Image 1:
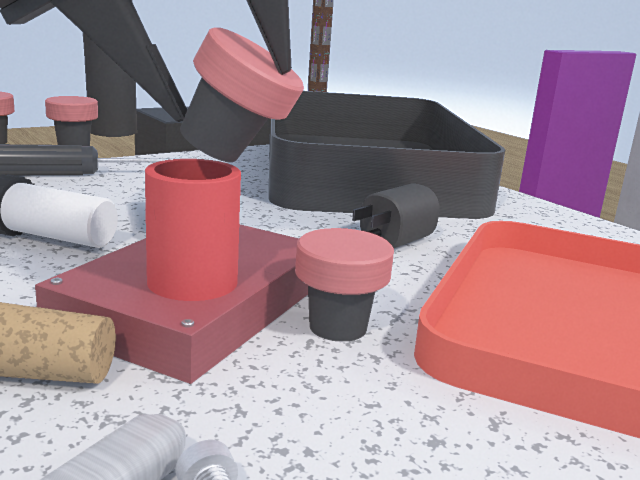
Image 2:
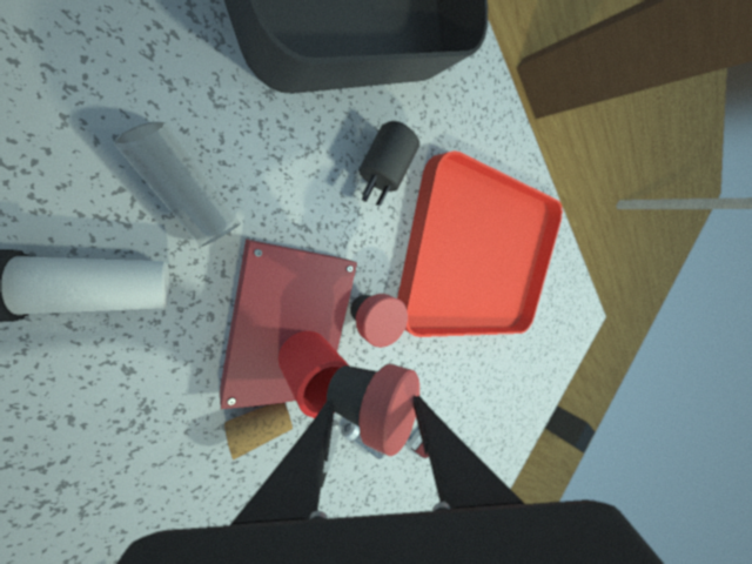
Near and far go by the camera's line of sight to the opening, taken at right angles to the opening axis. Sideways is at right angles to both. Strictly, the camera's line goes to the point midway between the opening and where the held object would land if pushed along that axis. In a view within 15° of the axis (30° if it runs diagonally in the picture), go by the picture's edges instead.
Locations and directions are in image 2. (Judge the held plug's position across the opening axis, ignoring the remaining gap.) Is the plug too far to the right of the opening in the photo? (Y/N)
Y
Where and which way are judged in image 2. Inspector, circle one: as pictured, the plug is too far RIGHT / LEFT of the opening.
Right
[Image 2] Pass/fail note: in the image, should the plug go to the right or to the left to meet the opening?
To the left
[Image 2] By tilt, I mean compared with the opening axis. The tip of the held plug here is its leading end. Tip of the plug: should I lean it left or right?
Right.
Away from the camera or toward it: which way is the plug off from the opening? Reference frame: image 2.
toward
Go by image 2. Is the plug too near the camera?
Yes
